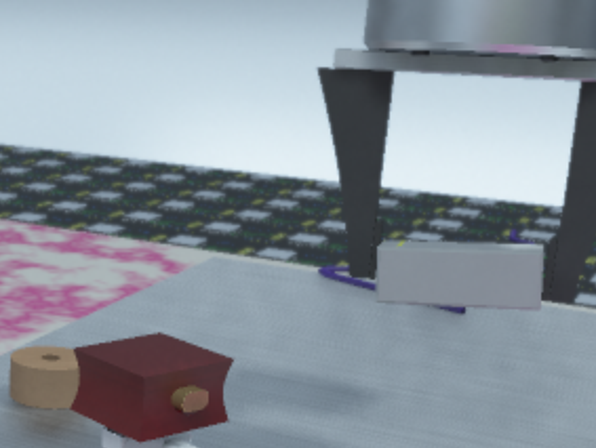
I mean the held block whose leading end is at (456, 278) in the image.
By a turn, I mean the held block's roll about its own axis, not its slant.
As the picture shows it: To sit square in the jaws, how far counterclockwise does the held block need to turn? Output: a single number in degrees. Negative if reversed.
-5
